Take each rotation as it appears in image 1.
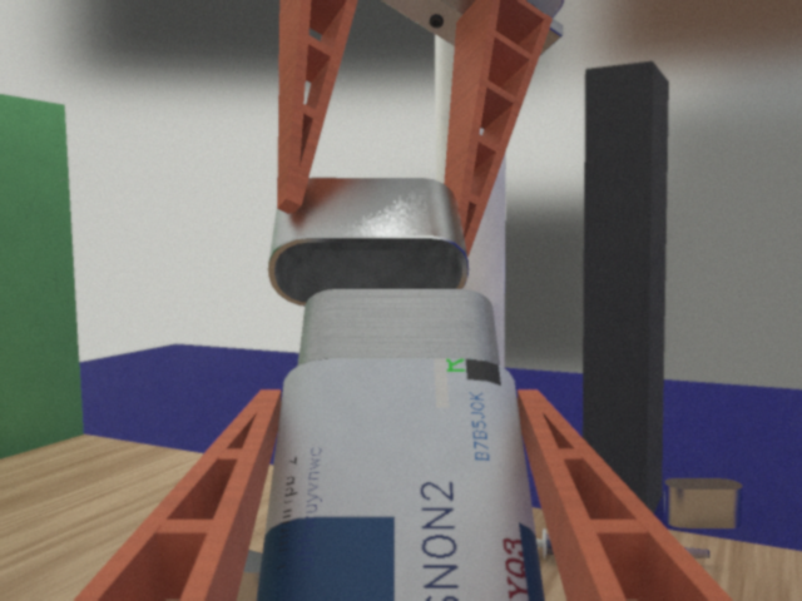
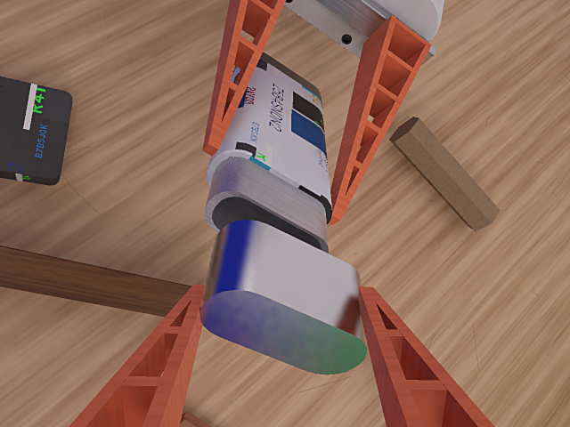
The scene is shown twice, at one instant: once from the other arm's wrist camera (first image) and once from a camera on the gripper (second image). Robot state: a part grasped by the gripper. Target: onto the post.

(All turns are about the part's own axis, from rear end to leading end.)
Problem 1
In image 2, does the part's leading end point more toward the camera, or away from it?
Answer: Away

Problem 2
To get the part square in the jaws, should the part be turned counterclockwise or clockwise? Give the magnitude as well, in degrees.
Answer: Clockwise, 31 degrees
